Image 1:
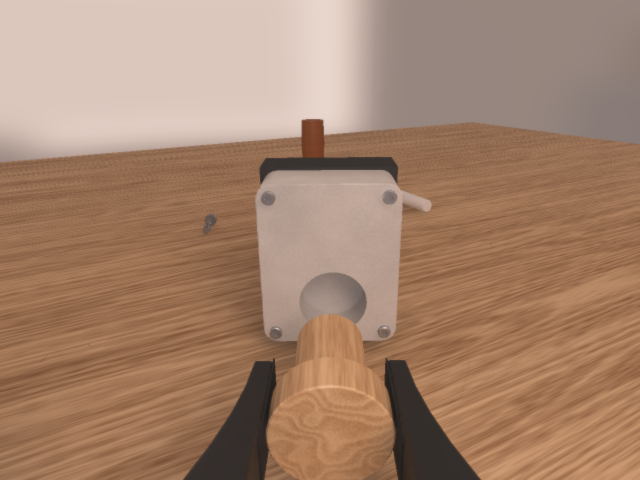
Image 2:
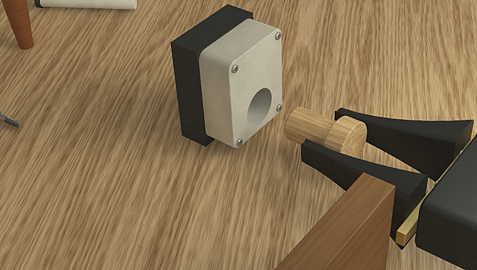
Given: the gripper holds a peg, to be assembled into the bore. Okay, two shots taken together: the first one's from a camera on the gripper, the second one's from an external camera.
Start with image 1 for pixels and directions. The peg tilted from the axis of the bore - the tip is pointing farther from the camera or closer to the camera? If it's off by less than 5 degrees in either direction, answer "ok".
ok
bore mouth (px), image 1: [333, 302]
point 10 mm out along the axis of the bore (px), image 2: [270, 112]
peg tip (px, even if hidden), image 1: [329, 339]
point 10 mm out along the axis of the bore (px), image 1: [333, 314]
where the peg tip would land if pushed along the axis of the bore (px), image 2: [258, 107]
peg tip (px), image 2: [292, 122]
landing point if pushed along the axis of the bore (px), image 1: [329, 301]
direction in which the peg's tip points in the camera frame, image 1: [0.00, -0.36, 0.93]
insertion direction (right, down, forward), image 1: [0.00, -0.36, 0.93]
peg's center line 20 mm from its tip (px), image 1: [330, 372]
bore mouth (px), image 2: [259, 107]
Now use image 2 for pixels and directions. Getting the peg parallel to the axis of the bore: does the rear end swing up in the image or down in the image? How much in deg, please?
0 degrees
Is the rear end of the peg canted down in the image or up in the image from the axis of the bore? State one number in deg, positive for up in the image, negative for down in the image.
0
